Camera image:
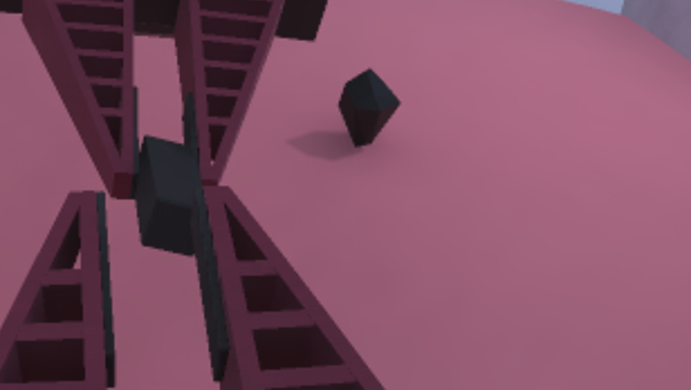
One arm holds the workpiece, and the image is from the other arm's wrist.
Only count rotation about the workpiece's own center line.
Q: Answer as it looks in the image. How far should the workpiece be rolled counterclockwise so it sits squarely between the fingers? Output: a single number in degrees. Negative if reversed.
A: 10
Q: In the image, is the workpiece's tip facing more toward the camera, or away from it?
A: toward
